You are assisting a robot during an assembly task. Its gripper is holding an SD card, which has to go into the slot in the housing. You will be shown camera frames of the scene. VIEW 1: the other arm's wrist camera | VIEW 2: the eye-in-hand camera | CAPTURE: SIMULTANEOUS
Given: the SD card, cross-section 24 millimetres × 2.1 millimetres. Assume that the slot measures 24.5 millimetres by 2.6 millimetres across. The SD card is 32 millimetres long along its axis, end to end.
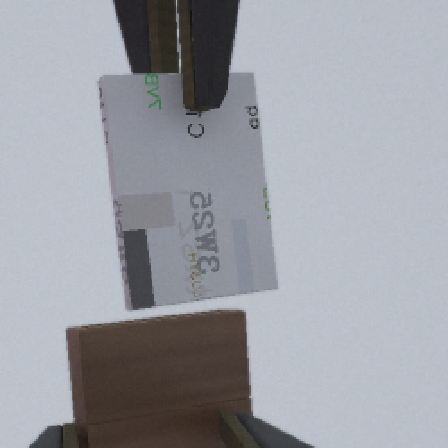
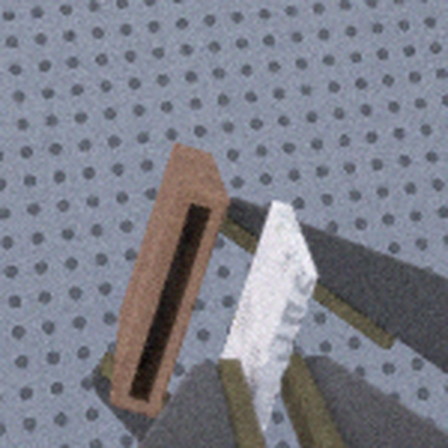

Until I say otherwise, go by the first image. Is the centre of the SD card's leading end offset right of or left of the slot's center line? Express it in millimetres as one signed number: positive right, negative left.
7.3
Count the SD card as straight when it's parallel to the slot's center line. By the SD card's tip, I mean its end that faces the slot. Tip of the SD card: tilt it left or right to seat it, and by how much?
Left by 2.5°
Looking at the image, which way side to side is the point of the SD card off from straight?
Right
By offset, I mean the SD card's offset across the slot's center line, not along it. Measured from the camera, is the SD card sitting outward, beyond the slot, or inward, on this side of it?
Inward
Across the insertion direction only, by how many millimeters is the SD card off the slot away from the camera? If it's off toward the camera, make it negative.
-5.8 mm
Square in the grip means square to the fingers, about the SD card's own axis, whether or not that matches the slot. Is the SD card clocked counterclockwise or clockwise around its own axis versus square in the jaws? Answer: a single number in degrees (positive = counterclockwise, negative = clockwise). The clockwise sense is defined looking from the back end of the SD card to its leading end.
-20.2
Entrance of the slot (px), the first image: (157, 318)
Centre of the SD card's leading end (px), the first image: (204, 299)
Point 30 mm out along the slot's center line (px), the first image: (141, 120)
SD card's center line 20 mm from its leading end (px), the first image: (188, 160)
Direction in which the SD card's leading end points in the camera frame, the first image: [0.13, 0.99, 0.06]
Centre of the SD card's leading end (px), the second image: (249, 300)
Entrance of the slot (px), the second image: (169, 304)
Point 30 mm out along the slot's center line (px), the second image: (174, 387)
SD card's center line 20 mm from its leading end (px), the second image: (257, 355)
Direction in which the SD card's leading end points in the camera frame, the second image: [0.00, -0.17, 0.99]
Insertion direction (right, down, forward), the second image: [-0.04, -0.15, 0.99]
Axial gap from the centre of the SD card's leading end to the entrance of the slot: 2.7 mm
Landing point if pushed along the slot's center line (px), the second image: (247, 294)
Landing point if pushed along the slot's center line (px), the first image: (206, 318)
